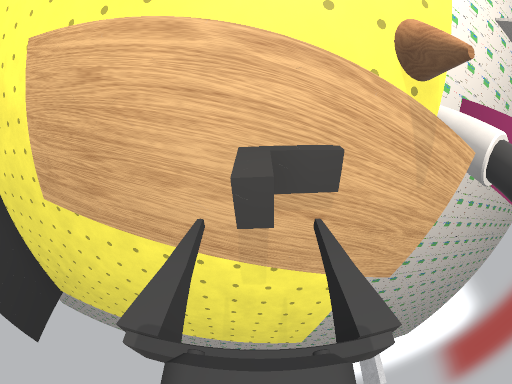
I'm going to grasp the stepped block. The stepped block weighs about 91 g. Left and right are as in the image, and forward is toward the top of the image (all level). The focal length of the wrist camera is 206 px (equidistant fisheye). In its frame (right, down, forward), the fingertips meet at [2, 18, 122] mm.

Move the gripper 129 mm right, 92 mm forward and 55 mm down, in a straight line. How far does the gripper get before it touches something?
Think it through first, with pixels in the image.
Path of the gripper's tip: [259, 223] to [414, 86]
Height above the table: 78 mm to 22 mm
Nothing is in the way.
Answer: All the way

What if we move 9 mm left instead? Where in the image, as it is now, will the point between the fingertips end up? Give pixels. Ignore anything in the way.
[244, 222]

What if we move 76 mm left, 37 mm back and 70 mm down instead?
[184, 204]

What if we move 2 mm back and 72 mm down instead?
[259, 172]

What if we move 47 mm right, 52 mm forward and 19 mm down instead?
[339, 131]

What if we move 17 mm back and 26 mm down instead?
[258, 217]

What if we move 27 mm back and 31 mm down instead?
[258, 223]

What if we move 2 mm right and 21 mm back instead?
[261, 247]

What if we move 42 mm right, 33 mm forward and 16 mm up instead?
[349, 191]
